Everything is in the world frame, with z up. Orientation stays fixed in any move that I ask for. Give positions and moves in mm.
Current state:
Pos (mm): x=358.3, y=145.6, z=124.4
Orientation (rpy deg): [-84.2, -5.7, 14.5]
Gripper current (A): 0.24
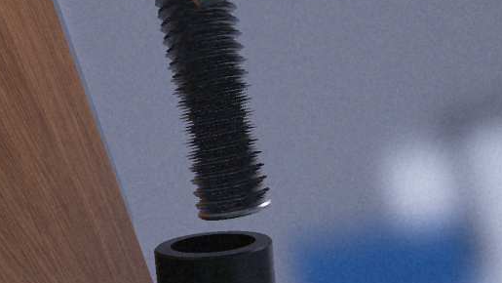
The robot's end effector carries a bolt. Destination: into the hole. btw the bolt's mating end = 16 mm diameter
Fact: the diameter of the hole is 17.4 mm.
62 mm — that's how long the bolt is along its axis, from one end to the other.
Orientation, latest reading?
[-84.2, -5.7, 14.5]
